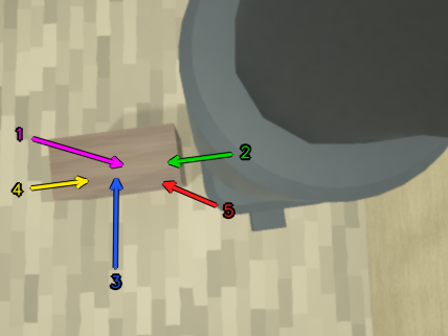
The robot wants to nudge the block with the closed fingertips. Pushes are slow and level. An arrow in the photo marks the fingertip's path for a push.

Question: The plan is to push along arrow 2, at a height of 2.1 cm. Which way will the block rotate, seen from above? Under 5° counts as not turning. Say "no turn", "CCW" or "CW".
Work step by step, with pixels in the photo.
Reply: The push goes from [230, 154] to [170, 162].
In the photo, it goes mostly left.
The center of mass is at [126, 166].
The push's line passes through the center of mass.
Pushing left, through the center of mass, slides it with almost no turn.
Answer: no turn
